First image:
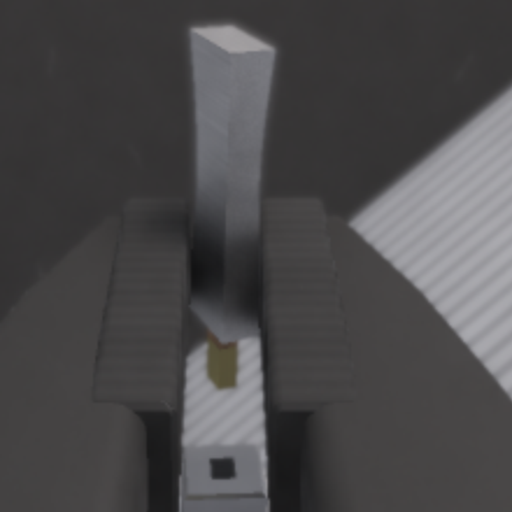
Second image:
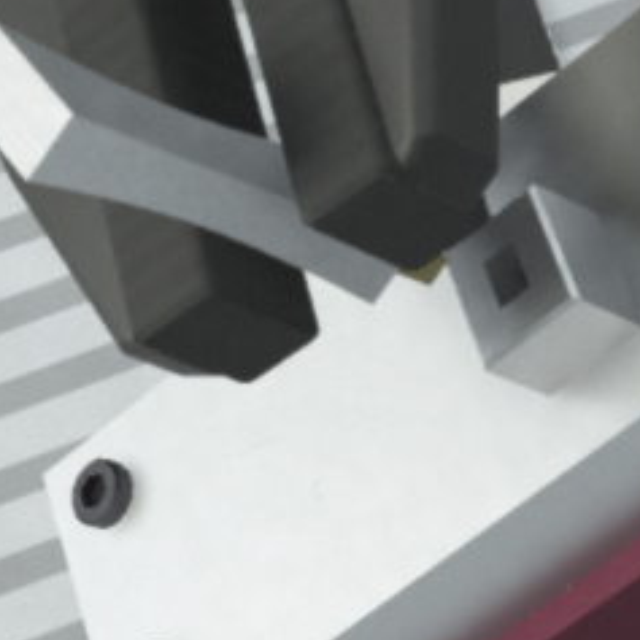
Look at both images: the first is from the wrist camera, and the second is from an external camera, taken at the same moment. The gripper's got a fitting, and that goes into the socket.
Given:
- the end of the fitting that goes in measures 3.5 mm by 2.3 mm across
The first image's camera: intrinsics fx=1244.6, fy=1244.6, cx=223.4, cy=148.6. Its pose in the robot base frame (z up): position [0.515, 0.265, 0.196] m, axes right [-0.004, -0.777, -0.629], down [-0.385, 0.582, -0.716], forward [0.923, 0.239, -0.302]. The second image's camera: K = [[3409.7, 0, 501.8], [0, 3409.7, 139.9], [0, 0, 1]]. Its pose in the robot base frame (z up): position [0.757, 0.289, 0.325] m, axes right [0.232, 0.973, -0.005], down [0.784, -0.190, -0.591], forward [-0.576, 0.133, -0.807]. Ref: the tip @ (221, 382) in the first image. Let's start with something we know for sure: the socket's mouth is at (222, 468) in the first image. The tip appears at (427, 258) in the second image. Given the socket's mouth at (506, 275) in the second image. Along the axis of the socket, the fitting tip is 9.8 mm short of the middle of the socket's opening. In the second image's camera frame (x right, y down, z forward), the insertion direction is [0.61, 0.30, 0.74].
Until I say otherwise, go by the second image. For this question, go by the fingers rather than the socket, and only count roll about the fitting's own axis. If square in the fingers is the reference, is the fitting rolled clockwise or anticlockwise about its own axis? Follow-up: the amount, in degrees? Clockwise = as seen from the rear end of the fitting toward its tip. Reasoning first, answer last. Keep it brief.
Across its tip, its midline runs from (417, 271) to (436, 244)
Square in the fingers, that would run from (414, 266) to (439, 249)
So it's rolled about 23° anticlockwise
Final answer: Anticlockwise, 23°

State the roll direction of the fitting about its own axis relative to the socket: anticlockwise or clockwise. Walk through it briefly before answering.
Across its tip, its midline runs from (417, 271) to (436, 244)
Matched to the socket, that would run from (415, 267) to (439, 248)
So it's rolled about 19° anticlockwise
Final answer: Anticlockwise

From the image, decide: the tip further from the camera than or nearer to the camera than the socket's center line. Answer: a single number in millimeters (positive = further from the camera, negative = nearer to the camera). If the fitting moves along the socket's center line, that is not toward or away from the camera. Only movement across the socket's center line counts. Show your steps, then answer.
The second image: tip at (427, 258), socket at (506, 275)
The first image: tip at (221, 382), socket at (222, 468)
Let g be the gap along the axis, d the offset away from the second image's camera, and s the offset downward in the second image
s ≈ 1.1 mm
In the second image it looks 5.3 mm out along the axis: 0.66 g + 0.75 d = 5.3
In the first image it looks 9.1 mm out along the axis: 0.83 g - 0.42 d + 0.37 s = 9.1
Solving: g = 9.7 mm, d = -1.5 mm
Final answer: -1.5

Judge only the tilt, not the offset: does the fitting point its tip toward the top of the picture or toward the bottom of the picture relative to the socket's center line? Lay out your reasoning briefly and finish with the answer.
Tip at (427, 258)
30 mm back along its center line: (111, 137)
If it were straight, that would be at (114, 123)
The difference has a component of 14.4 px toward the bottom of the picture
At about 16.64 px/mm, that's 14.4 / 16.64 = 0.9 mm
Its rear end leans asin(0.9 / 30) = 2° that way, so its tip points toward the top of the picture
Final answer: Up

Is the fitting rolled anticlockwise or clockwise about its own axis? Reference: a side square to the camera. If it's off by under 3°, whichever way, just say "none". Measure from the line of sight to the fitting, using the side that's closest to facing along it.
Clockwise
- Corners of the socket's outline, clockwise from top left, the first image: (209, 458), (233, 457), (236, 478), (211, 479)
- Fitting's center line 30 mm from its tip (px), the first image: (229, 120)
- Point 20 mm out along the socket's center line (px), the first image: (224, 306)
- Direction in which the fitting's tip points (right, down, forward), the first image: [-0.03, 0.95, 0.32]
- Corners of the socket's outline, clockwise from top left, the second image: (482, 263), (511, 241), (529, 287), (500, 309)
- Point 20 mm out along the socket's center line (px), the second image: (318, 192)
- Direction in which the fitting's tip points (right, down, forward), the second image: [0.62, 0.27, 0.74]
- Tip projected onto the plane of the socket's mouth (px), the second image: (515, 296)
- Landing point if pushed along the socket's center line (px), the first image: (220, 458)

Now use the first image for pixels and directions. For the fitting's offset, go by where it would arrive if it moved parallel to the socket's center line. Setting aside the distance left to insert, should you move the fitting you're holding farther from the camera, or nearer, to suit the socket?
Nearer

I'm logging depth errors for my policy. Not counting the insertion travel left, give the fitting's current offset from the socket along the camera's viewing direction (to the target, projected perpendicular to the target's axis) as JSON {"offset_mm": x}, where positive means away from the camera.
{"offset_mm": 1.9}
